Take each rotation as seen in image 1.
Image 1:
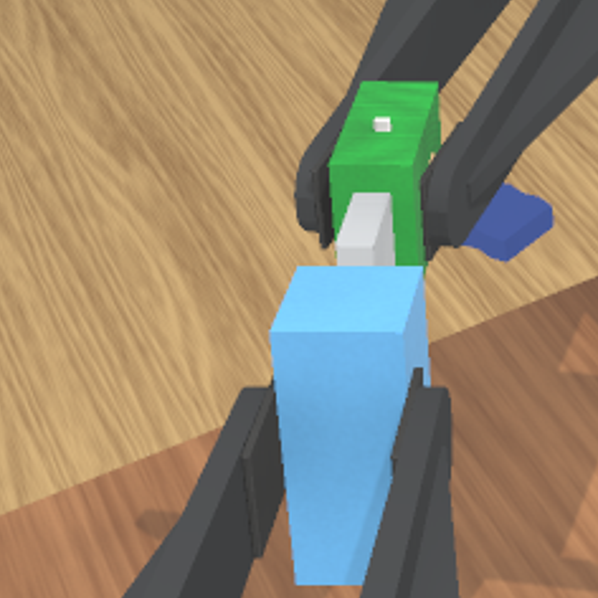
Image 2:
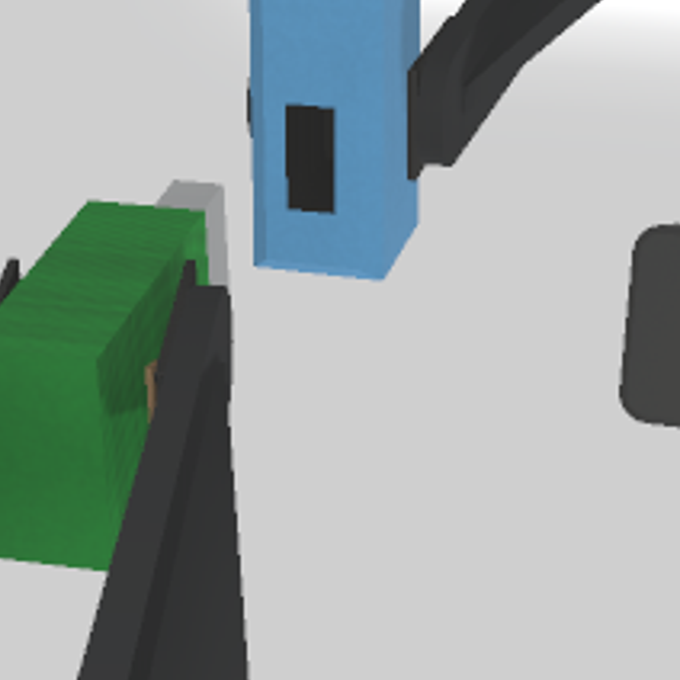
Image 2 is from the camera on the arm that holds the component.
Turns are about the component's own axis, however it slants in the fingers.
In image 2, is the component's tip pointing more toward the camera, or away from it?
Away
